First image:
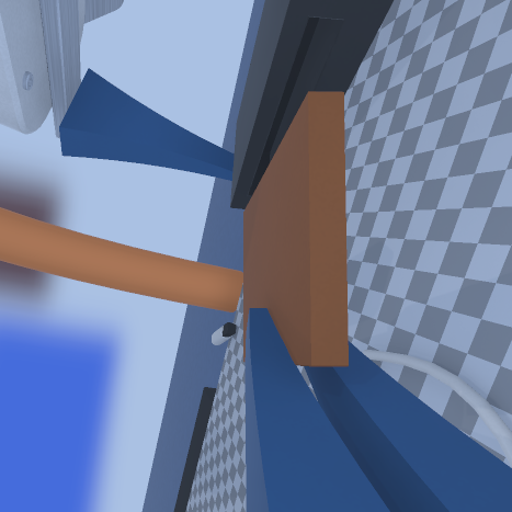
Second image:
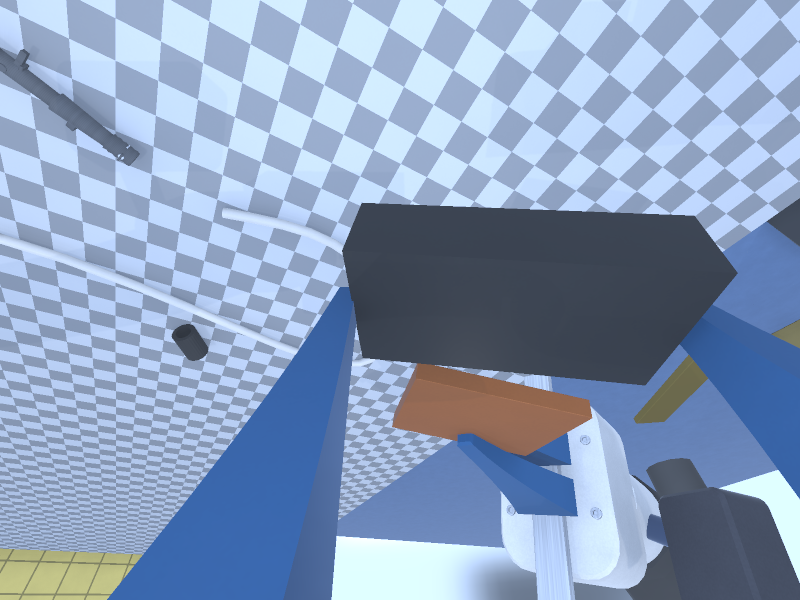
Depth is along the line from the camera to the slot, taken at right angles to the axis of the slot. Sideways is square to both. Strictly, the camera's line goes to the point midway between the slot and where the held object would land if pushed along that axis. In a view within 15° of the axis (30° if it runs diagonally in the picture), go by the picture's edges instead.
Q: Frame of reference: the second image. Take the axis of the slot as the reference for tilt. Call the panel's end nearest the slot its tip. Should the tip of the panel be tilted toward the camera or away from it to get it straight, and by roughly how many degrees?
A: Away from the camera, 2°
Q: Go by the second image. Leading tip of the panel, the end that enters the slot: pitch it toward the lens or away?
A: Away
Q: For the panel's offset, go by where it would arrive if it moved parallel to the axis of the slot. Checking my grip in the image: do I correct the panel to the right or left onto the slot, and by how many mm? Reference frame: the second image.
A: Left, 6.9 mm
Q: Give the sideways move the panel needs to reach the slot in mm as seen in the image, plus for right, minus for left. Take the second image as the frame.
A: -6.9 mm
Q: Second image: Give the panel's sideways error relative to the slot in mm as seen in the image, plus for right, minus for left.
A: +6.9 mm
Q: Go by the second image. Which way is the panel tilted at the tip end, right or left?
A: Right
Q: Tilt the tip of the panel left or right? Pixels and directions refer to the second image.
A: Left
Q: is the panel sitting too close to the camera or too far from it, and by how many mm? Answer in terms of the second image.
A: too close to the camera, 0.9 mm
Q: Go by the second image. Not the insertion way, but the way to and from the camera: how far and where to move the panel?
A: 0.9 mm farther from the camera
